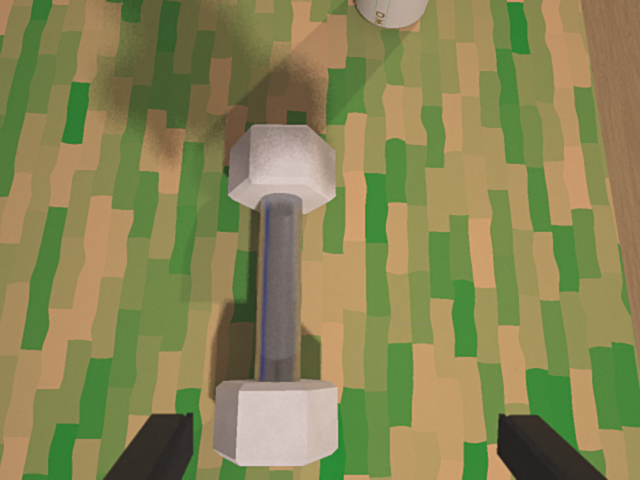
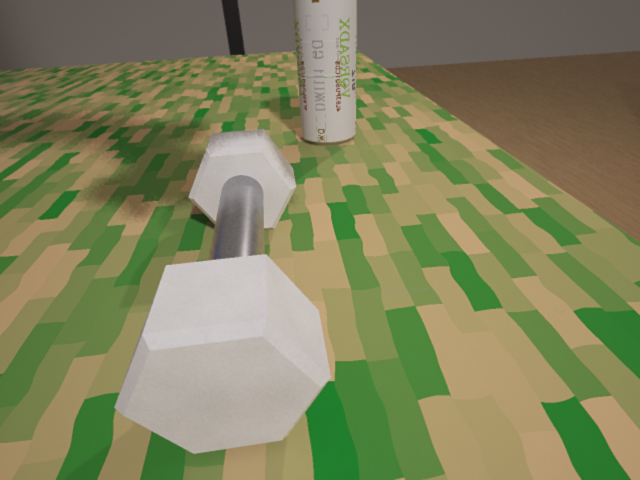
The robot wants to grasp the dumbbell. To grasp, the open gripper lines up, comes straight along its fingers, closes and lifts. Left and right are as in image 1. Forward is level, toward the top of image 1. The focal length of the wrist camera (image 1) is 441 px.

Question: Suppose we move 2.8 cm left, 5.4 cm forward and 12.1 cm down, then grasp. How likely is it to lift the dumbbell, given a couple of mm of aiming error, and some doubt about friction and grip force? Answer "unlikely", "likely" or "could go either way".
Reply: could go either way
